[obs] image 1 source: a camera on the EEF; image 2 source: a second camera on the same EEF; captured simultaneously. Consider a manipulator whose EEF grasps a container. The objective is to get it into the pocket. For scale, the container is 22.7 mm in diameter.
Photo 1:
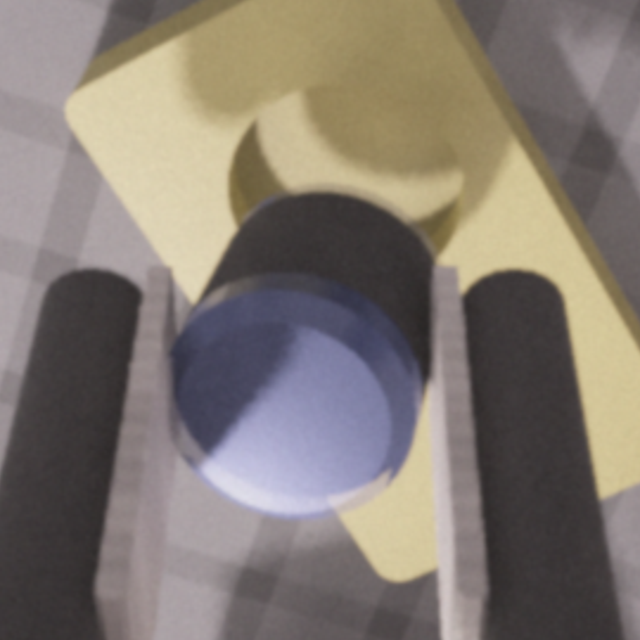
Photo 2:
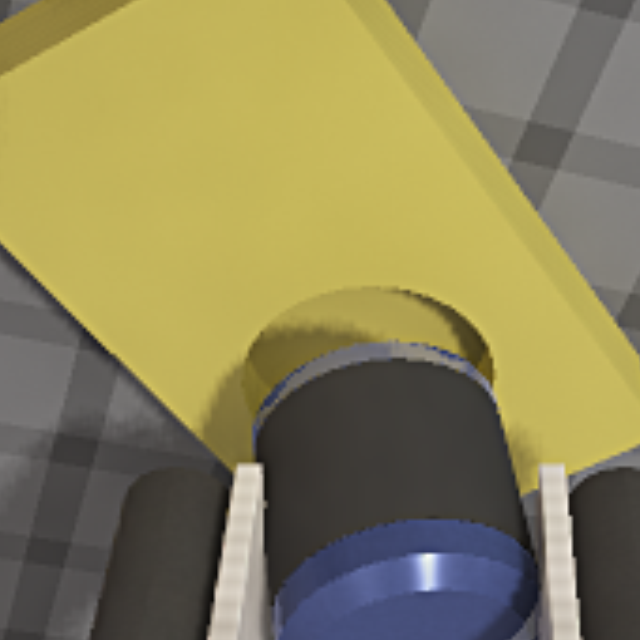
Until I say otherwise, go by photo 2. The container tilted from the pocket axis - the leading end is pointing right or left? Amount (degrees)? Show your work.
Leading end at [372, 412]
20 mm back along its center line: [404, 587]
If it were straight, that would be at [379, 582]
The difference has a component of 24.8 px right
At about 11.87 px/mm, that's 24.8 / 11.87 = 2.1 mm
Its back end leans asin(2.1 / 20) = 6° that way, so its leading end points left
Final answer: Left, 6°
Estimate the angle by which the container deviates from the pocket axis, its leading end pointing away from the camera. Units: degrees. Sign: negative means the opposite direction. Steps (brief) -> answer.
Leading end at [372, 412]
20 mm back along its center line: [404, 587]
If it were straight, that would be at [379, 582]
The difference has a component of 7.4 px away from the camera
At about 7.54 px/mm, that's 7.4 / 7.54 = 1.0 mm
Its back end leans asin(1.0 / 20) = 3° that way, so its leading end points towards the camera
Final answer: -3
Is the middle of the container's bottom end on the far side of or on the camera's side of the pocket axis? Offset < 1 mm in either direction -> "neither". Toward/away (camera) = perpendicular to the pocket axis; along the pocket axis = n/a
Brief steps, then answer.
Photo 2: leading end at [372, 412], pocket at [368, 381]
Photo 1: leading end at [336, 278], pocket at [345, 192]
Let g be the gap along the axis, d the offset away from photo 2's camera, and s the offset to the right in photo 2
s ≈ 0.3 mm
In photo 2 it looks 2.9 mm out along the axis: 0.7 g + 0.71 d = 2.9
In photo 1 it looks 8.7 mm out along the axis: 0.45 g - 0.89 d + 0.11 s = 8.7
Solving: g = 9.3 mm, d = -5.1 mm
Final answer: Camera's side
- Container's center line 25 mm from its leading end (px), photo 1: [288, 406]
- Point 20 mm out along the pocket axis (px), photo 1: [332, 287]
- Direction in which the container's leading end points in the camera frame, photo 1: [0.16, -0.36, 0.92]
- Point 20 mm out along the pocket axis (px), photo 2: [374, 537]
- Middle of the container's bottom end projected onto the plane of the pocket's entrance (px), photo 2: [370, 343]
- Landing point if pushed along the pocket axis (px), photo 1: [342, 235]
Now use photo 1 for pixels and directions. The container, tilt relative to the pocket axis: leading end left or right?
Right
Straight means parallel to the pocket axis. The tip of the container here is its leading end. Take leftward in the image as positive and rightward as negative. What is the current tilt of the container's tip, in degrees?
-6°
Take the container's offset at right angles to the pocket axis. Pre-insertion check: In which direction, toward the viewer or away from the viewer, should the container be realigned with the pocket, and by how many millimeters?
Toward the viewer, 5.1 mm
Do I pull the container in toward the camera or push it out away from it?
Pull it in toward the camera, 5.1 mm.
